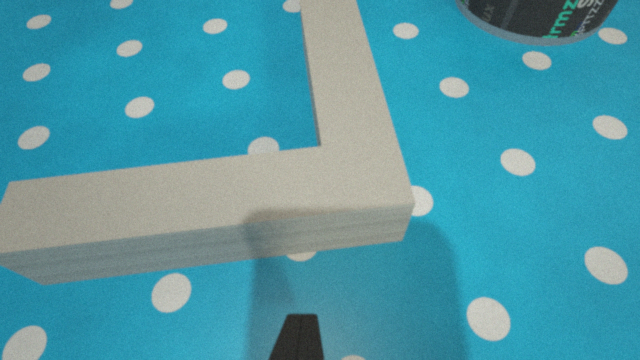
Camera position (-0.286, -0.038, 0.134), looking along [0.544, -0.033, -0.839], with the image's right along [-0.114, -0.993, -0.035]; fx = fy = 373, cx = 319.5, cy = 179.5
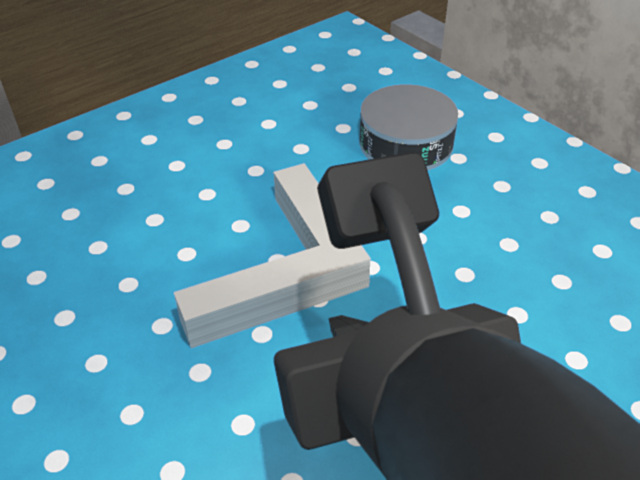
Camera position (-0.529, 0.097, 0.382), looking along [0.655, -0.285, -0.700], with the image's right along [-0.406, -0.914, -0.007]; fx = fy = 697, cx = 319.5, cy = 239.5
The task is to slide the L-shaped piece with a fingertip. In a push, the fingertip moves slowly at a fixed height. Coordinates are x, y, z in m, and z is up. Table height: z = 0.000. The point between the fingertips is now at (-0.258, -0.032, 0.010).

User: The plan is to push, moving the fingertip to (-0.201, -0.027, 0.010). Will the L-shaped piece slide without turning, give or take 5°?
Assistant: Yes.

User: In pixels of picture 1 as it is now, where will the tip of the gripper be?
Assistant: (279, 175)

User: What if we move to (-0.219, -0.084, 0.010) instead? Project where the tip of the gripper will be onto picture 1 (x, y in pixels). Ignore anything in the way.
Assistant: (431, 195)
